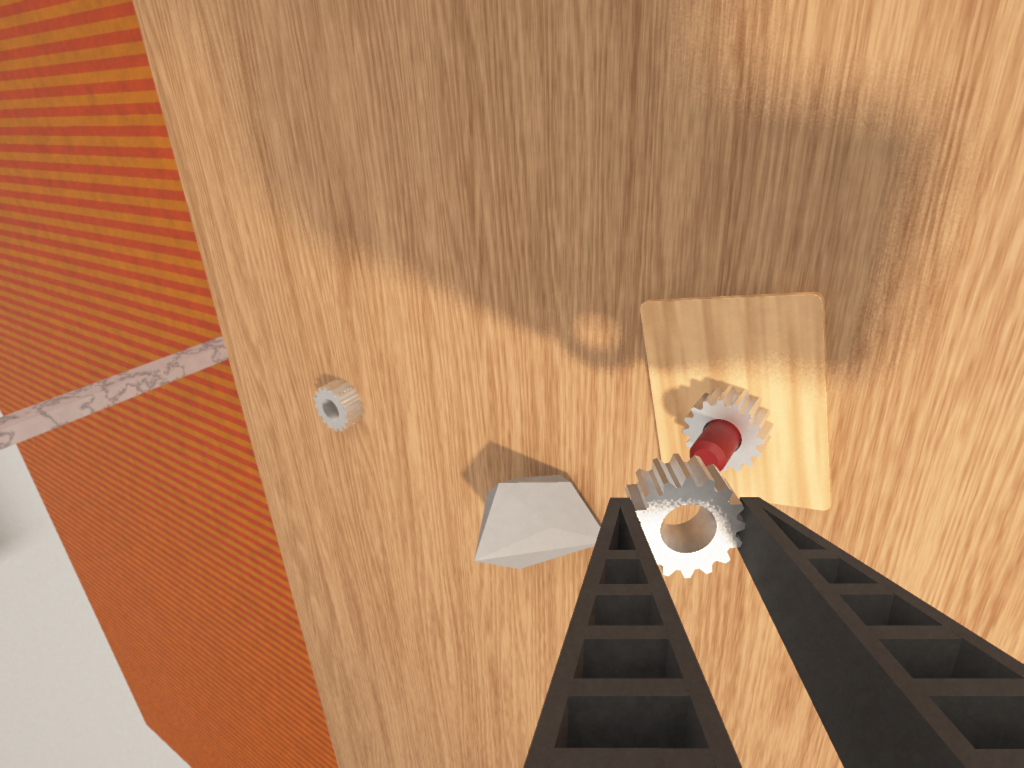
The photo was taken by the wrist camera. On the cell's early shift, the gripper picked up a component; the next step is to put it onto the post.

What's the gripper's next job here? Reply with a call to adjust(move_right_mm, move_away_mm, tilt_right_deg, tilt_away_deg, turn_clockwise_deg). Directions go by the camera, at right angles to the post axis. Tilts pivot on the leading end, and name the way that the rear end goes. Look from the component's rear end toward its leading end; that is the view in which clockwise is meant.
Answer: adjust(0.3, 14.6, -28, 21, 0)
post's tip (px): [705, 460]
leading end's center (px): [675, 501]
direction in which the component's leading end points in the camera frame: [0.01, -0.33, 0.94]
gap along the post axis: 43.1 mm
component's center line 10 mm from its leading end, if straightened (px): [660, 523]
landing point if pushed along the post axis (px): [726, 427]
